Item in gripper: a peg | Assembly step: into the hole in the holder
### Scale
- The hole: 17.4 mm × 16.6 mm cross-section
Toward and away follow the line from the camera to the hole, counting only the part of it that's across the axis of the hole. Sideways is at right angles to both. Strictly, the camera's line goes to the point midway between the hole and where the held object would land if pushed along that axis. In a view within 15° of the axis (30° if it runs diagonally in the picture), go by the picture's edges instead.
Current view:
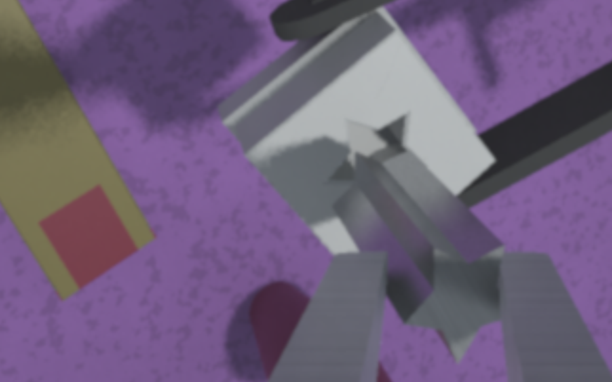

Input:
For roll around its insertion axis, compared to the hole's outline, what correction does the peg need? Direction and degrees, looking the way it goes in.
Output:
Counterclockwise 7.7°

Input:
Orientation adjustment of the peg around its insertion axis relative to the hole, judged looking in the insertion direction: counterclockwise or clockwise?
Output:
counterclockwise

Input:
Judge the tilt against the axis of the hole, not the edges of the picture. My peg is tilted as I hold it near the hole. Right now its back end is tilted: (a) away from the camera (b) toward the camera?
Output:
b

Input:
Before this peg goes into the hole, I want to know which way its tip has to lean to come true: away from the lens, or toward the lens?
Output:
Toward the lens

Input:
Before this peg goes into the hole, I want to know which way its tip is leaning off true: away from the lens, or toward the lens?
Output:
Away from the lens

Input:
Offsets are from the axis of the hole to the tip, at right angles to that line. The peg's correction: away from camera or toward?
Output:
Away from the camera.

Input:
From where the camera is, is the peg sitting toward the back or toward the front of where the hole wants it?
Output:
front

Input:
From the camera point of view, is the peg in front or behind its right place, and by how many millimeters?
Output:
In front, 2 mm

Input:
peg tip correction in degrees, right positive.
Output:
3.2

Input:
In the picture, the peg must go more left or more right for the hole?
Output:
More right

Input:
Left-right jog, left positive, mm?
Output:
-3 mm

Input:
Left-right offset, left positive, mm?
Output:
3 mm
